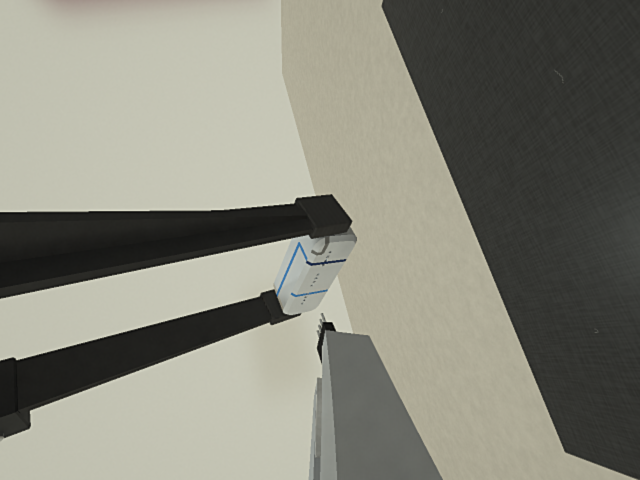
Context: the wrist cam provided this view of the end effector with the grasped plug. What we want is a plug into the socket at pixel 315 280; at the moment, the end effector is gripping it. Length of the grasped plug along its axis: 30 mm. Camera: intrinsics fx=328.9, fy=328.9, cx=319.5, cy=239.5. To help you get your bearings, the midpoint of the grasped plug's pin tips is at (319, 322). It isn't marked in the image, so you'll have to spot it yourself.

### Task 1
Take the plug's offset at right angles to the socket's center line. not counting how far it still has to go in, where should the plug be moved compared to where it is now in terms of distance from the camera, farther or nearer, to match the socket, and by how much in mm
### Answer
farther, 3.1 mm
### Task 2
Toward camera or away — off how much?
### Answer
3.1 mm toward the camera.
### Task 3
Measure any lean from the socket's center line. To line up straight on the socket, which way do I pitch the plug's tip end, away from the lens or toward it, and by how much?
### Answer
Toward the lens, 31°
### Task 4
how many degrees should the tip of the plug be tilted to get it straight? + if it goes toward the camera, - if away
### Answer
+31°
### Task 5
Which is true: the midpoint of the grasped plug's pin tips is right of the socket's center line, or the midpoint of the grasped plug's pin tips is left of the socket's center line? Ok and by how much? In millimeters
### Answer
5.3 mm left
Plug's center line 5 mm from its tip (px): (322, 330)
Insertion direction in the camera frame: [-0.39, -0.74, 0.55]
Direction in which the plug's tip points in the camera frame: [-0.22, -0.37, 0.90]
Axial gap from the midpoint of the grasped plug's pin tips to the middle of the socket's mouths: 18.7 mm
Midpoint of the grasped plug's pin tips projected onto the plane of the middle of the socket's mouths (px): (302, 282)
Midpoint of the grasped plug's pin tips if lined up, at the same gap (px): (333, 319)
